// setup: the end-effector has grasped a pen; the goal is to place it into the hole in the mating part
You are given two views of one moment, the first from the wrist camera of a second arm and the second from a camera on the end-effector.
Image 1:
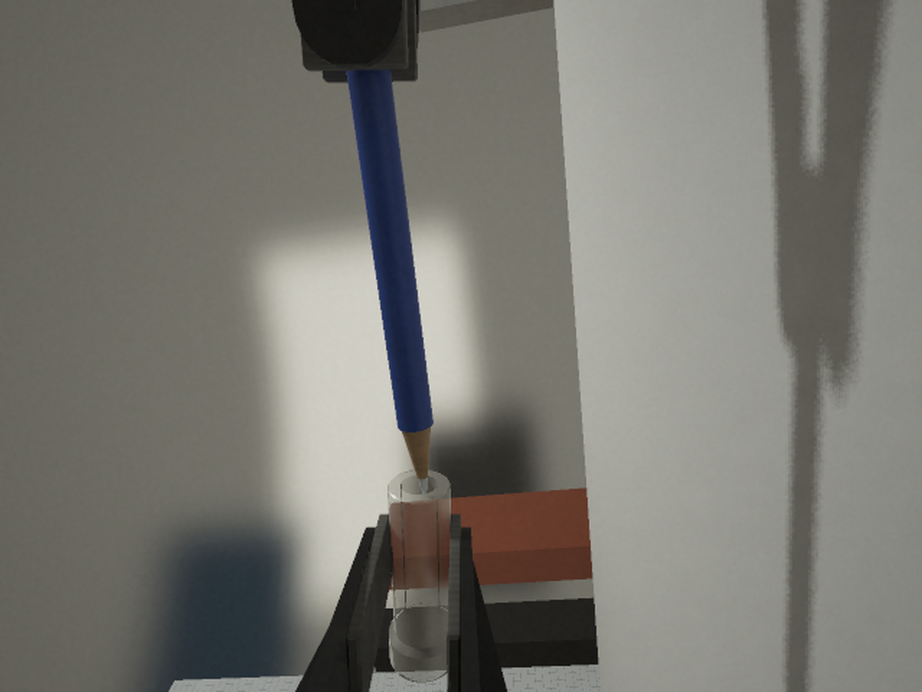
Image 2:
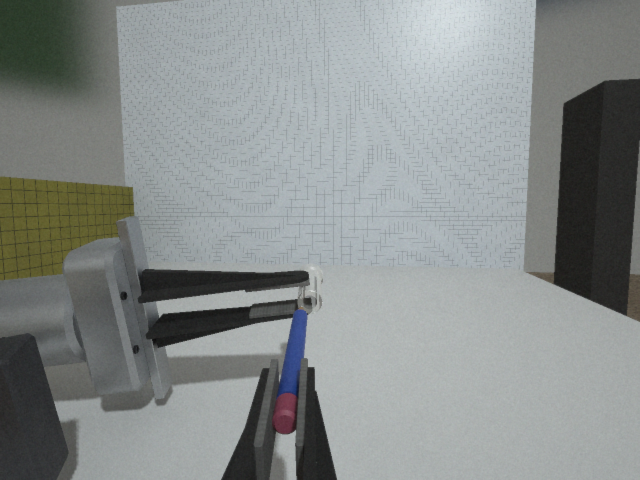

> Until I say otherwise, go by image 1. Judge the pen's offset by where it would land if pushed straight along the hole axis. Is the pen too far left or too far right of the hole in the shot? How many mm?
Right, 1 mm

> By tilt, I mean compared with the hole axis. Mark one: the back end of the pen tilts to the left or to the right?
left

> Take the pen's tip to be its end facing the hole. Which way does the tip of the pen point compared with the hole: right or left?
Right

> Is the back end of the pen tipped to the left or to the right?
left

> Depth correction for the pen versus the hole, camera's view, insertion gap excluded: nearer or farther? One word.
farther
